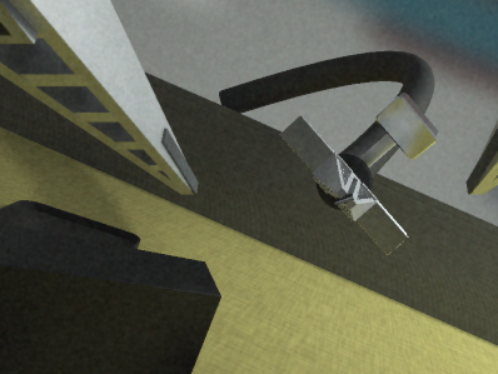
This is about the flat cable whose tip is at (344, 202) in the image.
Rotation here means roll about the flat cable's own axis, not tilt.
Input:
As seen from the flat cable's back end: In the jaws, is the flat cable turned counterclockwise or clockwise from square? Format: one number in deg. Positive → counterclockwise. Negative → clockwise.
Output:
23

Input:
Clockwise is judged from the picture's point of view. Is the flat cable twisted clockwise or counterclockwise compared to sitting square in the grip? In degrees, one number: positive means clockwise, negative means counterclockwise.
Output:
23

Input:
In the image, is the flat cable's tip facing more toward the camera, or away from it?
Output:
Toward
